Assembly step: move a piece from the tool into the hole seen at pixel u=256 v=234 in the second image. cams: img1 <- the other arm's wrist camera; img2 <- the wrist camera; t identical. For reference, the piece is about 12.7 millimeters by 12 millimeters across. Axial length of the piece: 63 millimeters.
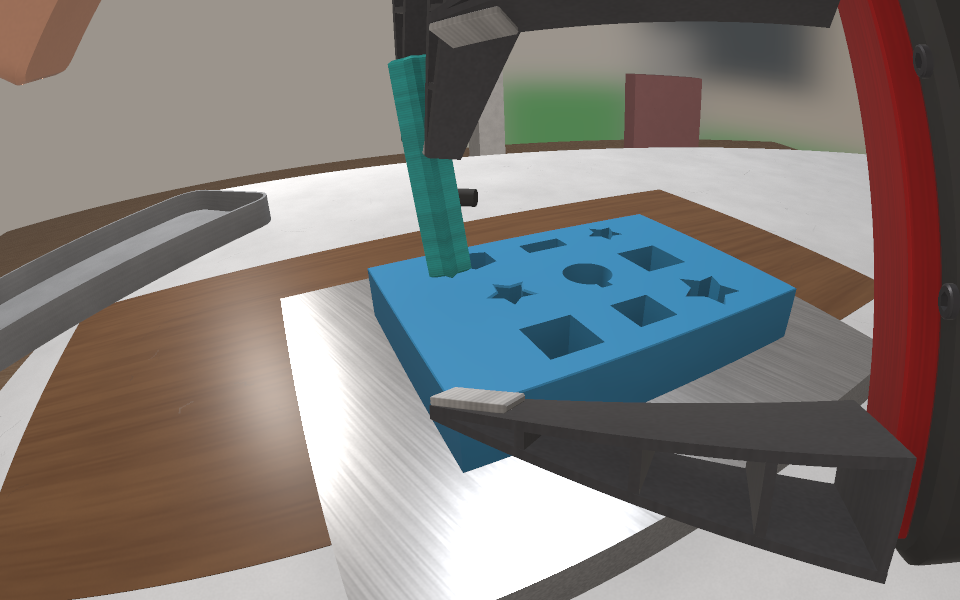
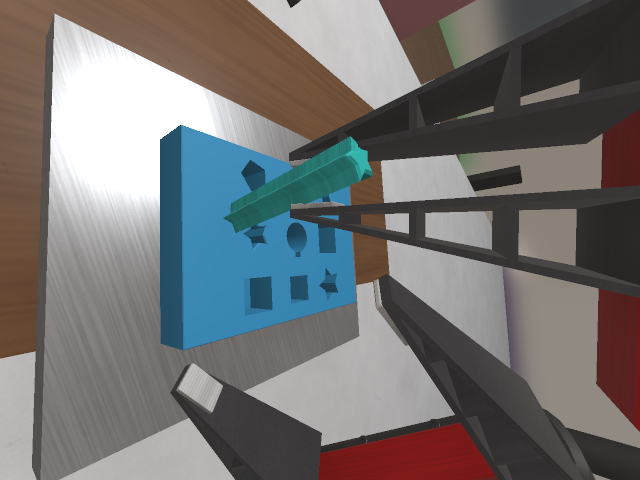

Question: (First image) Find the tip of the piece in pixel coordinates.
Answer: [450, 272]

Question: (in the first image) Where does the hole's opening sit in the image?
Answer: [511, 292]

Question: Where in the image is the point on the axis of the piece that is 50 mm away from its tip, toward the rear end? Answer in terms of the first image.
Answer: [418, 104]

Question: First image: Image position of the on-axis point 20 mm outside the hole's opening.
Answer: [509, 231]

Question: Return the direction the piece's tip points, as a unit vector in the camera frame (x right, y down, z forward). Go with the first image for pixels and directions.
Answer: [0.16, 0.91, 0.39]

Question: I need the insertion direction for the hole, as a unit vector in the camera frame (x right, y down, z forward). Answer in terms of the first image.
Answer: [0.04, 0.89, 0.46]

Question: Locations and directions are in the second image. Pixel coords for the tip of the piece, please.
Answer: [236, 218]

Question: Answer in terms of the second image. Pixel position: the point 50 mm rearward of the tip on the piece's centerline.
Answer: [324, 176]

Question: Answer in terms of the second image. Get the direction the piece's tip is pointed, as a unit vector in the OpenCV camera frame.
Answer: [-0.73, 0.20, 0.65]

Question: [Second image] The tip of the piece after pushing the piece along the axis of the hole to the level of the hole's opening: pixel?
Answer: [224, 221]

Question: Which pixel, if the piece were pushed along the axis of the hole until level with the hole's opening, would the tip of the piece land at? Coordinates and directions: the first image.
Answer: [452, 298]

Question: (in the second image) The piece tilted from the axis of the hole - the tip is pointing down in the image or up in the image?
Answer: Down

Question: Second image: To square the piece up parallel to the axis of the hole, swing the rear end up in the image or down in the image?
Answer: Down

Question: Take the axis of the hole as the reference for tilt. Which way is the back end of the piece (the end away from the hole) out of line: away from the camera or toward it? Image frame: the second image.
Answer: Toward it

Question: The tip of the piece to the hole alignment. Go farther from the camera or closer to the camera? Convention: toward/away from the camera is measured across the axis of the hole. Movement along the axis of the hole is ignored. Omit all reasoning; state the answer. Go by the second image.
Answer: Farther

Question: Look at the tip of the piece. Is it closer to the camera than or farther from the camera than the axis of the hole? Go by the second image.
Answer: Closer

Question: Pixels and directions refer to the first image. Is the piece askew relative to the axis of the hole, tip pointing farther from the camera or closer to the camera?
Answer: Closer

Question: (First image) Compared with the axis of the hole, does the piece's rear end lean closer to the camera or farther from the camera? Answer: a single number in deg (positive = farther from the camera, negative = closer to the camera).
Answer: 4
